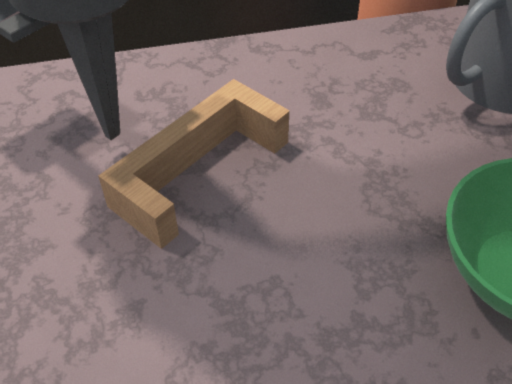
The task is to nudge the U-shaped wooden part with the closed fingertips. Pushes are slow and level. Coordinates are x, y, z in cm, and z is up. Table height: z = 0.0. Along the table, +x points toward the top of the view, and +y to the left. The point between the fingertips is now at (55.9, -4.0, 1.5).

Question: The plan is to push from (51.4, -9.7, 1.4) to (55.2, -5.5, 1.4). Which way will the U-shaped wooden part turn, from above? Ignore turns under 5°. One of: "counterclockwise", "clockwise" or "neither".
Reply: clockwise
